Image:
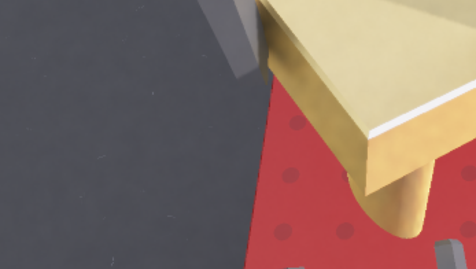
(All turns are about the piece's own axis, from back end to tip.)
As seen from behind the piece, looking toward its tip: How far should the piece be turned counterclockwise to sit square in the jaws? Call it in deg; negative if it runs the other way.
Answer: -31
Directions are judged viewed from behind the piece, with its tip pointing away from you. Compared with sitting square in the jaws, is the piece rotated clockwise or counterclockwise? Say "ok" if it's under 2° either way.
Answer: Counterclockwise
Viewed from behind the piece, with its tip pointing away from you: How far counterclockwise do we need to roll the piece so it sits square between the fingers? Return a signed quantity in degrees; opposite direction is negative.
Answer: -31
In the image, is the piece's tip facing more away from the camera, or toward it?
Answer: Away
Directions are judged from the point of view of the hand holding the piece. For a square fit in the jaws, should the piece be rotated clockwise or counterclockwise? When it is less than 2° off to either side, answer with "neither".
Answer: Clockwise
